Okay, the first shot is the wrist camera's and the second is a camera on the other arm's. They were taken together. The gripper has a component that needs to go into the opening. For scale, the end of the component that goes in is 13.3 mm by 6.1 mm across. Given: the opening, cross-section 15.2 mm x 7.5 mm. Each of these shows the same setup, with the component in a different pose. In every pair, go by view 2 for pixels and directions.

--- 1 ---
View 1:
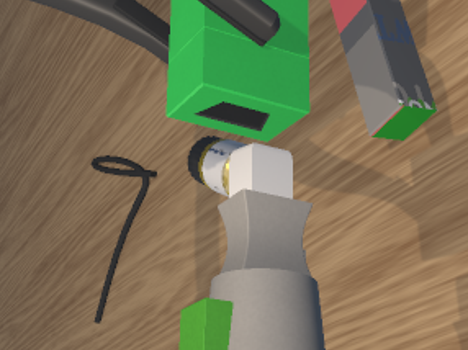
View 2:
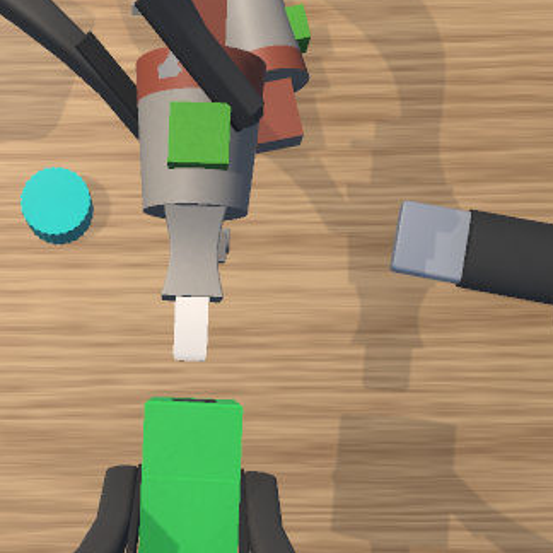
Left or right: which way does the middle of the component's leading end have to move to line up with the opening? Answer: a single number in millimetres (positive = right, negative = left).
1.1
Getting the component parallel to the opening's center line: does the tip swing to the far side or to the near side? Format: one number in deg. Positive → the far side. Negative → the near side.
0
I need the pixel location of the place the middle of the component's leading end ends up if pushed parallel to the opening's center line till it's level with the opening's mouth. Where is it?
(187, 398)

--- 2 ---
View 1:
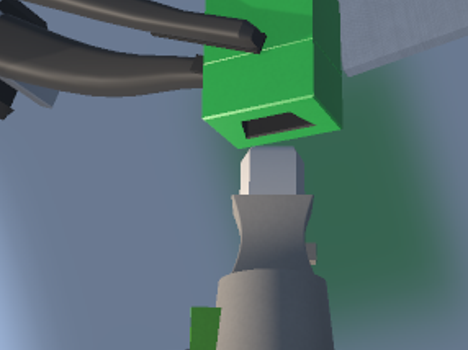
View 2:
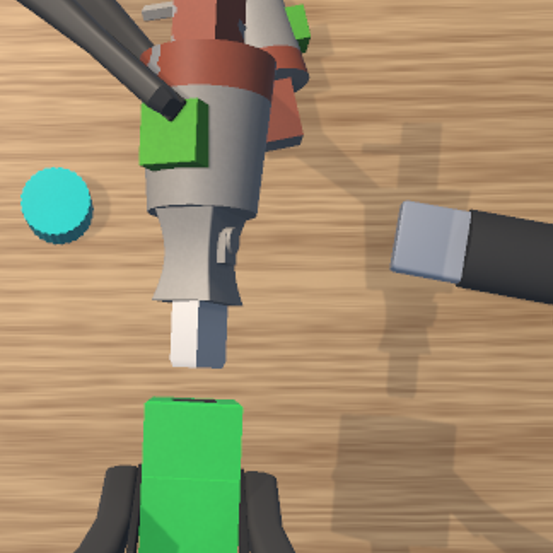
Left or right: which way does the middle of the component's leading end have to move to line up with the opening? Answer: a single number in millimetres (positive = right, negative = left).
-0.2
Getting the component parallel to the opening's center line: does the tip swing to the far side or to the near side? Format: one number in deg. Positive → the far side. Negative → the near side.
0
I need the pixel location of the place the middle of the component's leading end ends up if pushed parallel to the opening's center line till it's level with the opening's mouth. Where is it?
(194, 400)

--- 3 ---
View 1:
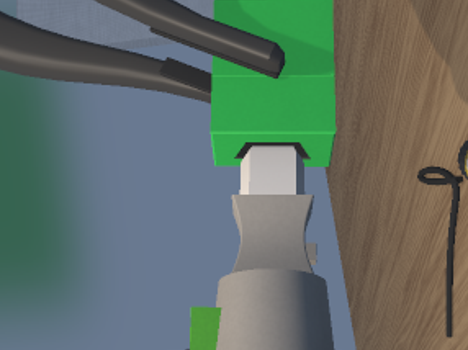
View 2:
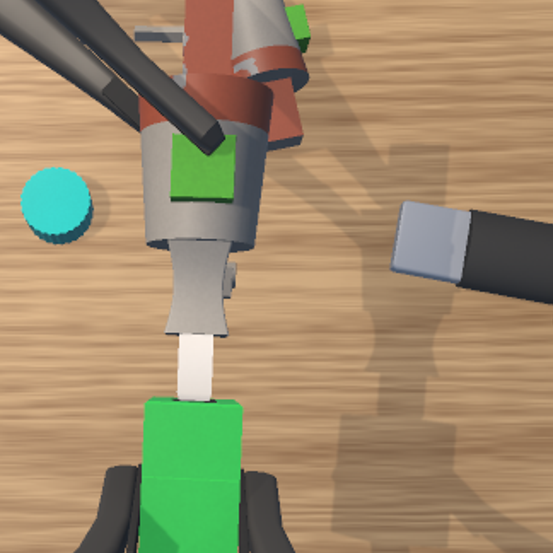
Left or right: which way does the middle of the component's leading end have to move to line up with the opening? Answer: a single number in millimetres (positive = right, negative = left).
0.0
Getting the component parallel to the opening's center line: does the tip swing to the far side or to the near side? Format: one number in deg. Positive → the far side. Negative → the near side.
0
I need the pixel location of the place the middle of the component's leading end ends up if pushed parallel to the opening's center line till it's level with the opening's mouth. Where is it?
(193, 400)

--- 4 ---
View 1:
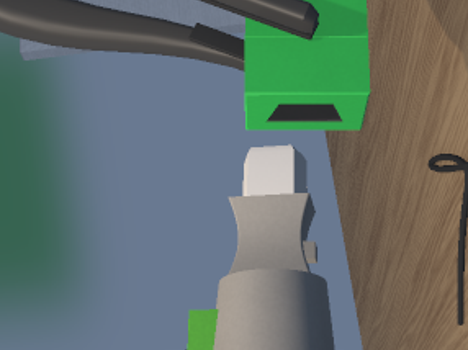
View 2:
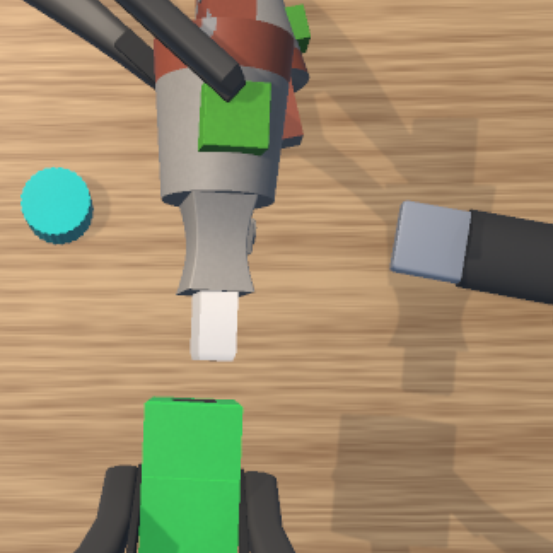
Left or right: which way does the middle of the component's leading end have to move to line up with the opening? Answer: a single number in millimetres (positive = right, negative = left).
-2.8
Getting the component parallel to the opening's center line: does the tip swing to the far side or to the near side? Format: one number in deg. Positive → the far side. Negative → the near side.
0
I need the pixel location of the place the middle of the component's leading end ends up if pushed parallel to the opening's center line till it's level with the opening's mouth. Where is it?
(209, 402)
